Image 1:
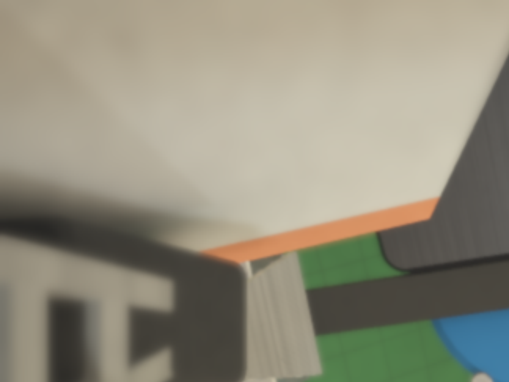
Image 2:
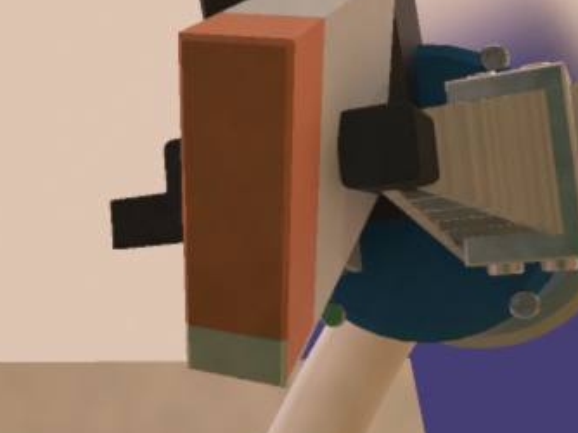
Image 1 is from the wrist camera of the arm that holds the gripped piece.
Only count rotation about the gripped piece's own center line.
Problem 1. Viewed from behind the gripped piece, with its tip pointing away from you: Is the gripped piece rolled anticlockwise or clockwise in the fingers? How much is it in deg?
15.1 degrees anticlockwise
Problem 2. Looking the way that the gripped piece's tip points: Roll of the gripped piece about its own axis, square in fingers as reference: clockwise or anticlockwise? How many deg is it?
15.1 degrees anticlockwise
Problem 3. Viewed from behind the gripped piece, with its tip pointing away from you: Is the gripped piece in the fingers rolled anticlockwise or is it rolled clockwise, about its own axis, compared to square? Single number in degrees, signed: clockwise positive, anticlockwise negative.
-15.1
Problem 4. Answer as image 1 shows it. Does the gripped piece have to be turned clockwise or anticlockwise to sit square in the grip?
Clockwise
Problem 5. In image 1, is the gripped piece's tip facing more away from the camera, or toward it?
Away
